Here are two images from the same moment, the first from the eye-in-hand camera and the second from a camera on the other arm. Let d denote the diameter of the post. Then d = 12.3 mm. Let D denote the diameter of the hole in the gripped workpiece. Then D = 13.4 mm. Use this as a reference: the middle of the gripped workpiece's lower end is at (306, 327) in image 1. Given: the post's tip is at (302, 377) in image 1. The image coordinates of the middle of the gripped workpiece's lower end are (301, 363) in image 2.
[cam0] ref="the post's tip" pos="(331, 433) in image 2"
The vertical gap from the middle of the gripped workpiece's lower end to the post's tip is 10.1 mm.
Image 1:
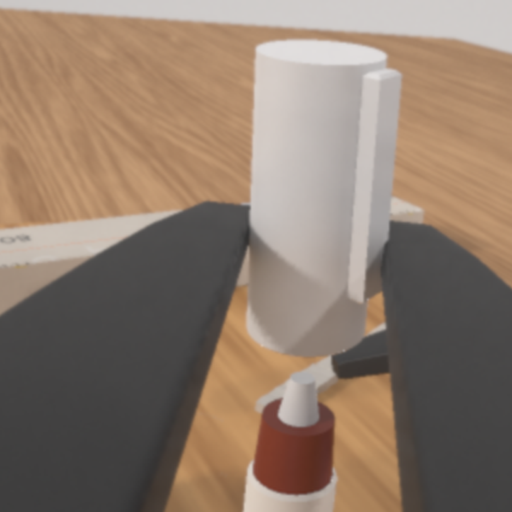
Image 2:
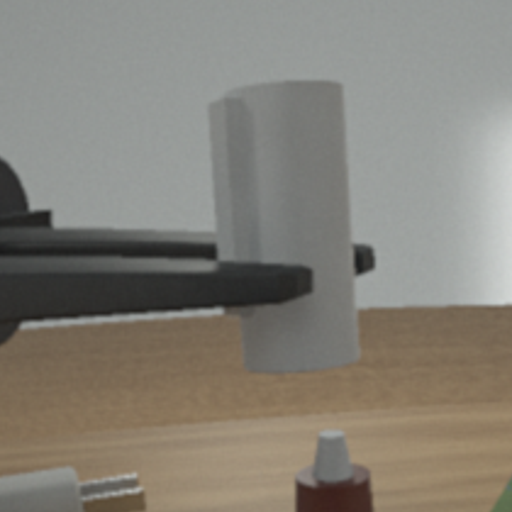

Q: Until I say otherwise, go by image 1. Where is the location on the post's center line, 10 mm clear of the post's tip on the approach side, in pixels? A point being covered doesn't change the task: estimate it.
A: (309, 315)
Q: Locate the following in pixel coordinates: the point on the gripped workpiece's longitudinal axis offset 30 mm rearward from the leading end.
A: (317, 122)
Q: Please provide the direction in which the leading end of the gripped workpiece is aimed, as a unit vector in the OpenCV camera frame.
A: [-0.06, 0.95, 0.29]
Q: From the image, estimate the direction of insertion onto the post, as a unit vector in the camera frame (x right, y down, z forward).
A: [-0.11, 0.97, 0.23]
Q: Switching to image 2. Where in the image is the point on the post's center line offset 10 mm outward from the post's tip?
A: (329, 366)
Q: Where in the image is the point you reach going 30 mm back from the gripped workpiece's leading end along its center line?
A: (287, 154)
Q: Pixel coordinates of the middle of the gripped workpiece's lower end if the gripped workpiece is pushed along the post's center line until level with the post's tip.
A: (304, 430)
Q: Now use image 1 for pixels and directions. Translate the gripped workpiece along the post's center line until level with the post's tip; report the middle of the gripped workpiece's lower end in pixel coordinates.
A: (299, 392)
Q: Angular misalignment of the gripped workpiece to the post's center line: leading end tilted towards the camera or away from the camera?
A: Away
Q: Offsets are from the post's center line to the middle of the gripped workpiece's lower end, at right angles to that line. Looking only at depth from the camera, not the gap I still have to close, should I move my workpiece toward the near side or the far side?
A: Toward the far side.
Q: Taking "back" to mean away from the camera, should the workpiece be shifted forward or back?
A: back
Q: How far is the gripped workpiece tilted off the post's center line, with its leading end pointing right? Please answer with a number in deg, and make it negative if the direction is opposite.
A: 2.7
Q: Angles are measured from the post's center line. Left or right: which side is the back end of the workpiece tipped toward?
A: Left
